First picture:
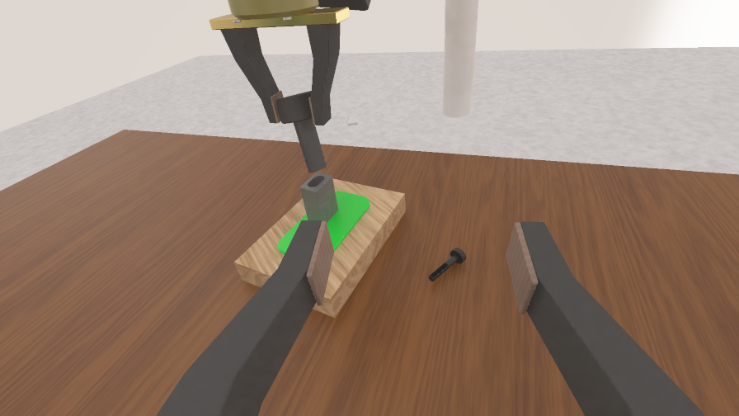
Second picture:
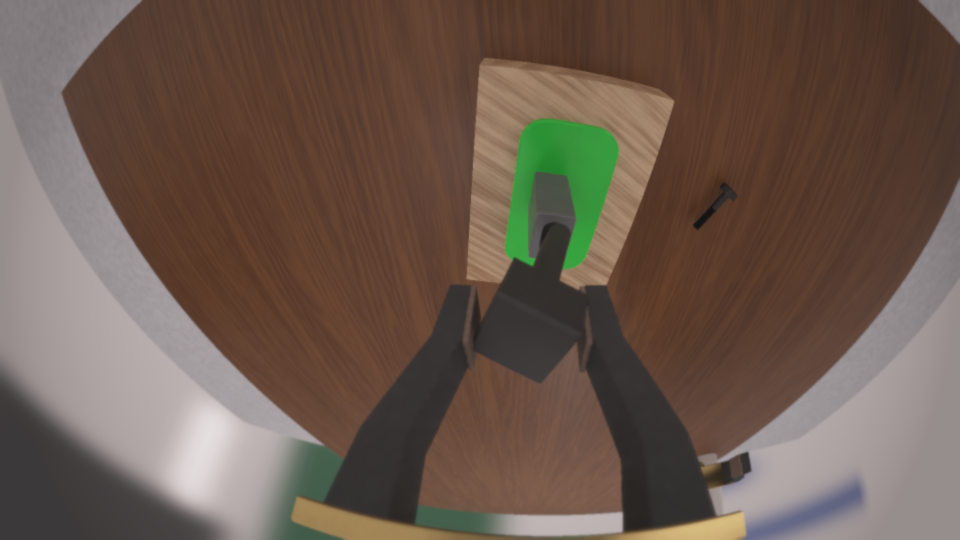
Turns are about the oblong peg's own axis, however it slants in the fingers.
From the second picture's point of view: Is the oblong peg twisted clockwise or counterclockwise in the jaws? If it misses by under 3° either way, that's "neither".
clockwise
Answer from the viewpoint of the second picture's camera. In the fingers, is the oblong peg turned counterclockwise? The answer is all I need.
no
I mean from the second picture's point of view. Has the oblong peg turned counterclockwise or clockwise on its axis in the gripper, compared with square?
clockwise
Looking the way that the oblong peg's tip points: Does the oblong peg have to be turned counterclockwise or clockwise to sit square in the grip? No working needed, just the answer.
counterclockwise
